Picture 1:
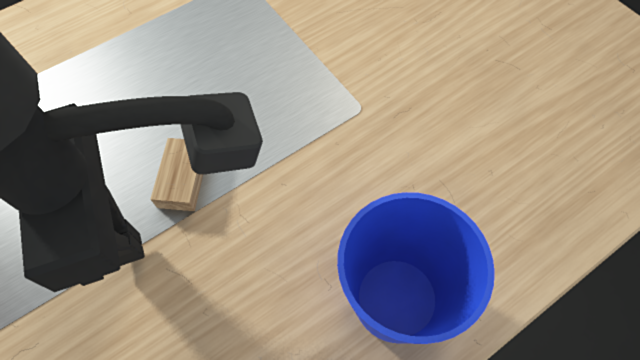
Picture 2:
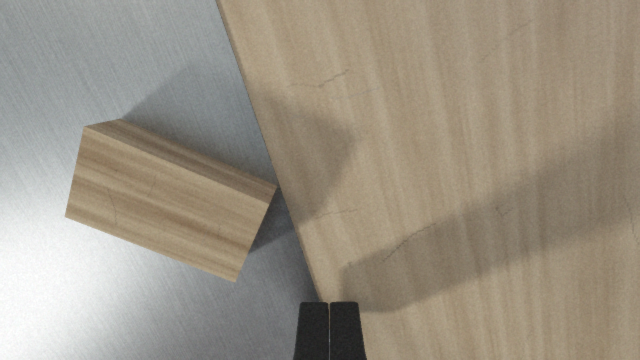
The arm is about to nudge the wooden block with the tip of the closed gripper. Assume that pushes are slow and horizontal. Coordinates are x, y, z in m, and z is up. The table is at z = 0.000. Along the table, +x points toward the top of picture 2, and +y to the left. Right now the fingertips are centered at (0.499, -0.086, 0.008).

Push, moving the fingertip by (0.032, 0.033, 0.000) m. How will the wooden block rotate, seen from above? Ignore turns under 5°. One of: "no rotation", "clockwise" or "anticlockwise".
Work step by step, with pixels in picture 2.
The push goes from (329, 324) to (231, 245).
In picture 2, it goes mostly left.
The center of mass is at (177, 200).
The push's line passes through the center of mass.
Pushing left, through the center of mass, slides it with almost no turn.
Answer: no rotation
